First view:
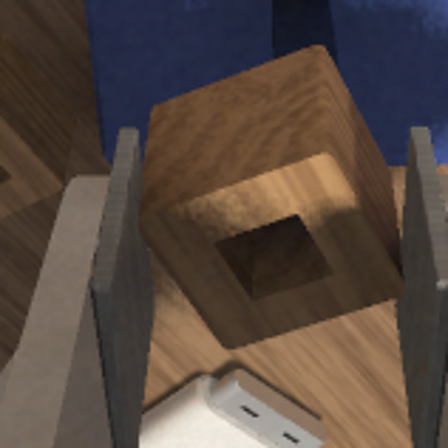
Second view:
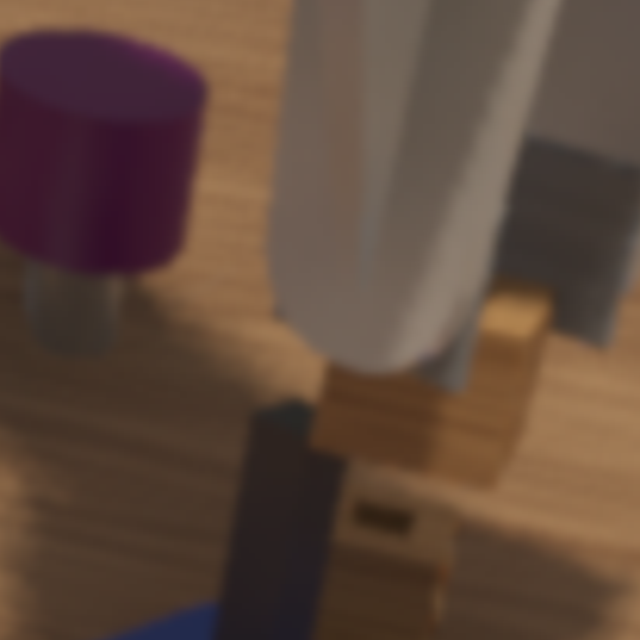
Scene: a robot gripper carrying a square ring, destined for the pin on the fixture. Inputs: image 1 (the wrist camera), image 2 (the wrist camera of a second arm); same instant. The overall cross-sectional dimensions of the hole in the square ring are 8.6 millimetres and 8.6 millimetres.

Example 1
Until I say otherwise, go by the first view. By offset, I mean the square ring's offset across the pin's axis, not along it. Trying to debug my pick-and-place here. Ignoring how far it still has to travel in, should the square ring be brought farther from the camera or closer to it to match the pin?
Farther
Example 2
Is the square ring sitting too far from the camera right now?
No
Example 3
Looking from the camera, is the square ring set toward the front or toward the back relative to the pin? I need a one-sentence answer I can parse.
It is set toward the front.
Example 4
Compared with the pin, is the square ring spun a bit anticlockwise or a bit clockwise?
anticlockwise
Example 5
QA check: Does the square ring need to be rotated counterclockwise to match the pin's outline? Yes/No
No
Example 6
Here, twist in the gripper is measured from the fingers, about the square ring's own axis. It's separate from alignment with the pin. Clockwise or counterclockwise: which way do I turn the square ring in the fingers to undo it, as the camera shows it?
clockwise
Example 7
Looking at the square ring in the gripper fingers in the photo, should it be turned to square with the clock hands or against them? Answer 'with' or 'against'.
with
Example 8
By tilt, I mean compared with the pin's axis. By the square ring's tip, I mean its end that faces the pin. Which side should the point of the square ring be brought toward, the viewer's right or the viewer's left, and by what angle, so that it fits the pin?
The viewer's left, 2°
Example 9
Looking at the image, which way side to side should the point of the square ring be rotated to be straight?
Left
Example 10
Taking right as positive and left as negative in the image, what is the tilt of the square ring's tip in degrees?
2°
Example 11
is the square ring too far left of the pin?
yes
